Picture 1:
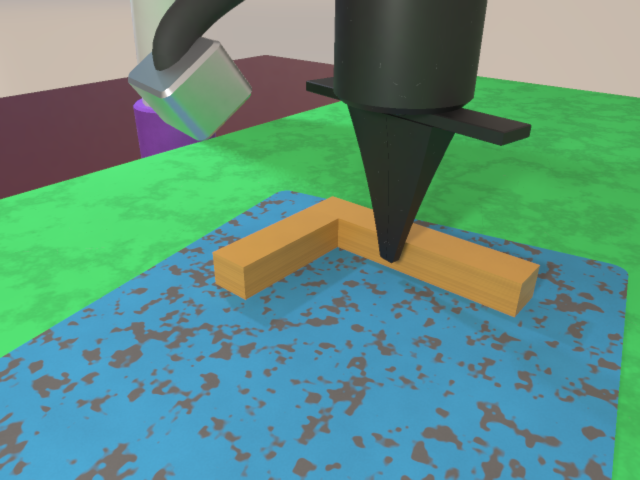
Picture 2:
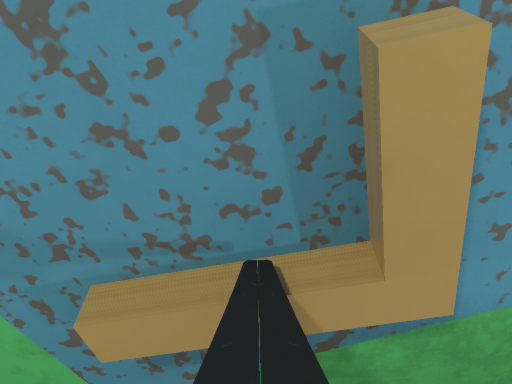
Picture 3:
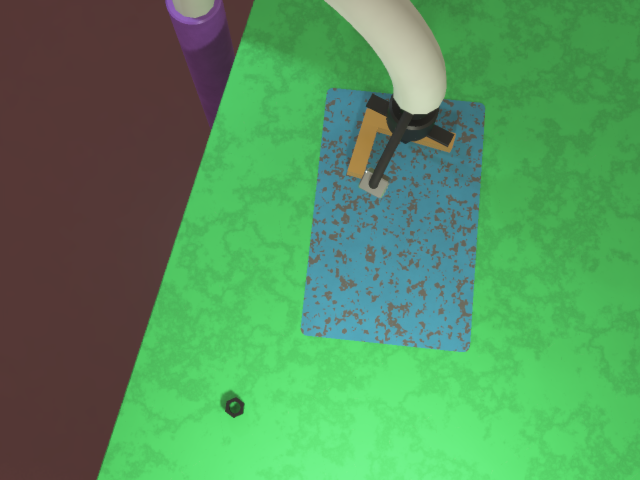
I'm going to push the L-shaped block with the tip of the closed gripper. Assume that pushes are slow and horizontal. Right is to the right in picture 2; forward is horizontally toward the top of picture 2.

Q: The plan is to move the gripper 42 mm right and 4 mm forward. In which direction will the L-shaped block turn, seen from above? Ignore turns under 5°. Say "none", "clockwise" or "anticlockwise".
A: none

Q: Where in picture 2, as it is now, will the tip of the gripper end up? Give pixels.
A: [370, 254]

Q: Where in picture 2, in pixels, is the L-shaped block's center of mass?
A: [307, 257]

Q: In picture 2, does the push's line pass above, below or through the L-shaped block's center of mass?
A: Through it

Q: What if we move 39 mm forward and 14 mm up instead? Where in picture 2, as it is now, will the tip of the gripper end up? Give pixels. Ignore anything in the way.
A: [258, 203]
